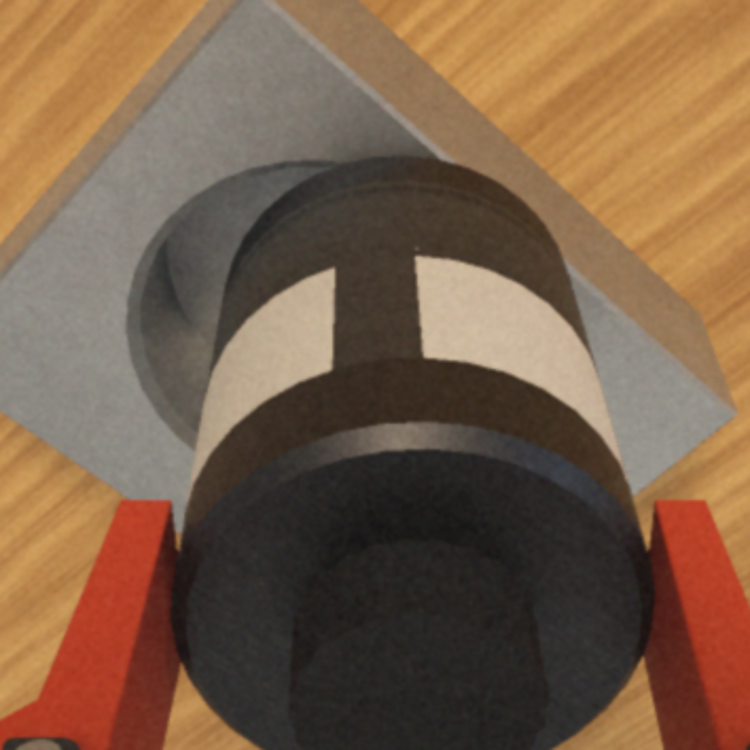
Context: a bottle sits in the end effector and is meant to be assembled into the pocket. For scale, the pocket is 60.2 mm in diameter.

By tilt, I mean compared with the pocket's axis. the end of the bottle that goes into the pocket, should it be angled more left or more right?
right
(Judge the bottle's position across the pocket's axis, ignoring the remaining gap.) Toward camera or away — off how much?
7 mm toward the camera.
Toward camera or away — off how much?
7 mm toward the camera.
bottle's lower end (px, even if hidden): (398, 312)
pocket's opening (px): (319, 340)
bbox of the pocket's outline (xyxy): [138, 173, 497, 485]
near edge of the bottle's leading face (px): (411, 163)
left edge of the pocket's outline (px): (138, 326)
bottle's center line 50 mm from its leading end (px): (407, 499)
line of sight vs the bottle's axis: 30°
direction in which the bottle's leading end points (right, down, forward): [-0.04, -0.54, 0.84]
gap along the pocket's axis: 1 mm
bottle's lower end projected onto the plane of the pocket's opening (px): (398, 309)
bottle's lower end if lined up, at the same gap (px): (318, 343)
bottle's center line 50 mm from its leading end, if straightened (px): (394, 494)
